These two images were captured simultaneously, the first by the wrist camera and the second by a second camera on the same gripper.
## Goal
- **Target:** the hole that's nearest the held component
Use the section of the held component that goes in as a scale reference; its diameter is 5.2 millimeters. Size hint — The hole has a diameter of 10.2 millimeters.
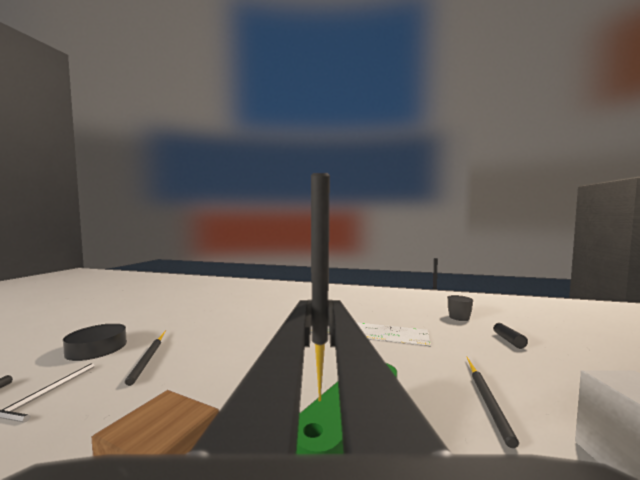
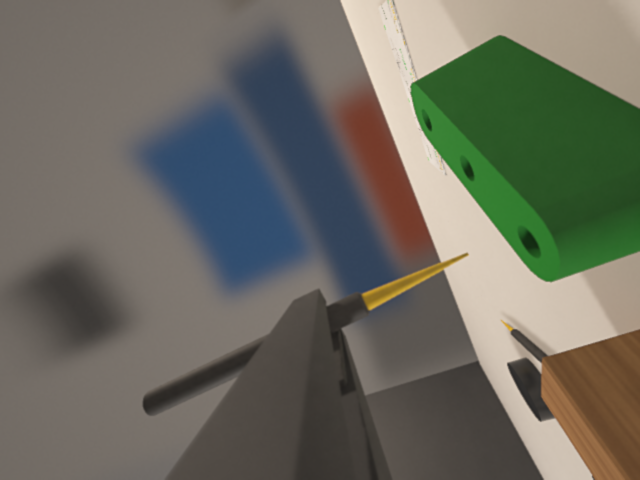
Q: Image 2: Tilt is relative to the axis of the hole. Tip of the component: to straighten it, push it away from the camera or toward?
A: Toward
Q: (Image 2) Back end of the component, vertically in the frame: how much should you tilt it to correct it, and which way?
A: 4°, up
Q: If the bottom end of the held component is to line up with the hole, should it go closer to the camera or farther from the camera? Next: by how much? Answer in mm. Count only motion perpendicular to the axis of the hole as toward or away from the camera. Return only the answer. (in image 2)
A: 1.6 mm farther
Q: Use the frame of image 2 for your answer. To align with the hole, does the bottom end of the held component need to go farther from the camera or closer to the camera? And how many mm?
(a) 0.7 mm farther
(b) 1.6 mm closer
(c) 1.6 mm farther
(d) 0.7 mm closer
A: c
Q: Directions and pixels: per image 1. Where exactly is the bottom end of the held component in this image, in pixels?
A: (319, 400)
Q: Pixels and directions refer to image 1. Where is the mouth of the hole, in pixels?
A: (312, 430)
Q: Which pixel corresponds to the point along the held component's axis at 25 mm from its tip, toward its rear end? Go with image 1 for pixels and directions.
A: (319, 356)
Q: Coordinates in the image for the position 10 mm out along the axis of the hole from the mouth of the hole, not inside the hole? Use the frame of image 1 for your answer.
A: (312, 411)
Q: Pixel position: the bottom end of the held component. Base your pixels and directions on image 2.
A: (467, 253)
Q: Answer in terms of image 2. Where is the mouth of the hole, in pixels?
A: (528, 241)
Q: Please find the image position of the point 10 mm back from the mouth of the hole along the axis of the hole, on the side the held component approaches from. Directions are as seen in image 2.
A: (492, 255)
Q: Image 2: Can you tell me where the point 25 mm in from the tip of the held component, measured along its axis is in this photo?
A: (389, 290)
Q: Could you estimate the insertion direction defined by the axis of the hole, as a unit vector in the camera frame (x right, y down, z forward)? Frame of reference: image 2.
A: [0.88, -0.41, -0.23]
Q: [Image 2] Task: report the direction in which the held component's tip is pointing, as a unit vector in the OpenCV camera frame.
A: [0.89, -0.45, -0.09]
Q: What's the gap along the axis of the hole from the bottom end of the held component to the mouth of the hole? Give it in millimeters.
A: 15.8 mm
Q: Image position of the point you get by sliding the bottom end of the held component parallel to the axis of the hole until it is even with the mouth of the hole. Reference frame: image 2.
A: (524, 231)
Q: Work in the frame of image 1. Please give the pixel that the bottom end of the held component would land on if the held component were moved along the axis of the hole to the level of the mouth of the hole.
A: (319, 430)
